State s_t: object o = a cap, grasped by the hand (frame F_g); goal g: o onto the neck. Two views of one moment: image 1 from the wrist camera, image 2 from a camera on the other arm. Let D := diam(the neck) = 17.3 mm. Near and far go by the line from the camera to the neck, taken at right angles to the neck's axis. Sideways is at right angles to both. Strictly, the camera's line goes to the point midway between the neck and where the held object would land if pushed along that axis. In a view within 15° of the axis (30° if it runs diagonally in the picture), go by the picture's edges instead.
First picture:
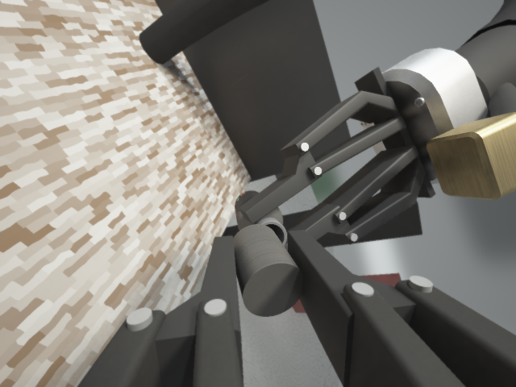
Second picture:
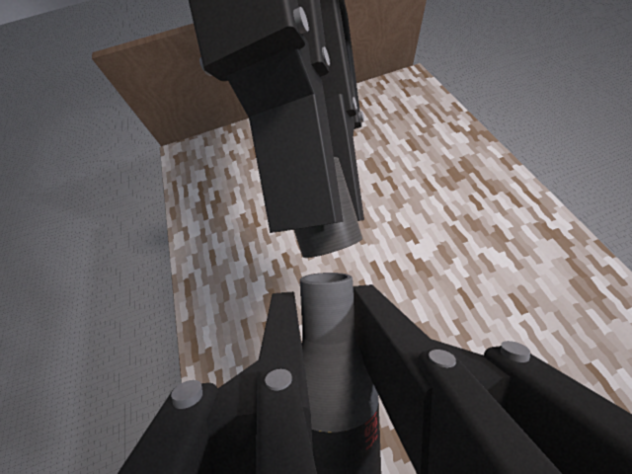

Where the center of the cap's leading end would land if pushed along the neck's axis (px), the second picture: x=333, y=271
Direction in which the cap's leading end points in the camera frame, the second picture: [0.31, 0.95, 0.08]
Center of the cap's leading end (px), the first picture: x=254, y=245
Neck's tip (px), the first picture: x=270, y=237
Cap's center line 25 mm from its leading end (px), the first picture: x=271, y=282
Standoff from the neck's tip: 8.8 mm
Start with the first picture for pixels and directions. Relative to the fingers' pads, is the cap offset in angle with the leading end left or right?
Left
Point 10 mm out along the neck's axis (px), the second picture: x=324, y=246
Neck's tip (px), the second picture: x=325, y=277
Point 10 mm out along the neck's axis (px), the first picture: x=274, y=244
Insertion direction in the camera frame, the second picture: [0.05, 1.00, 0.05]
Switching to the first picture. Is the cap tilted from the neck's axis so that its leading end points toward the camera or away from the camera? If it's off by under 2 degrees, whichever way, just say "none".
Toward
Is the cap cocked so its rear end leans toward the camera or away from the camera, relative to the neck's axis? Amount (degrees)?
Away, 15 degrees
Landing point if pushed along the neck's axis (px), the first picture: x=252, y=240
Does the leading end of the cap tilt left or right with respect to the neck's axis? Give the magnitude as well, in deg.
Left, 1 degree
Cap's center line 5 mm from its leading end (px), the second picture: x=328, y=234
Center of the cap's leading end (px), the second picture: x=332, y=247
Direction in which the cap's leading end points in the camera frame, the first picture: [-0.26, -0.32, 0.91]
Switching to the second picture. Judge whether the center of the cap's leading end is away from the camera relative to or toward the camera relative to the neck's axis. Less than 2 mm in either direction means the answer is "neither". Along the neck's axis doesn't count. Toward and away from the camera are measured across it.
Away
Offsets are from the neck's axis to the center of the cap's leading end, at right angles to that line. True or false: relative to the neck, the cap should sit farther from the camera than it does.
False
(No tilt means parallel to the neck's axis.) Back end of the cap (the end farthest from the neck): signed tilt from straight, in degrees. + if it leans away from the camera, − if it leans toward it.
-2°
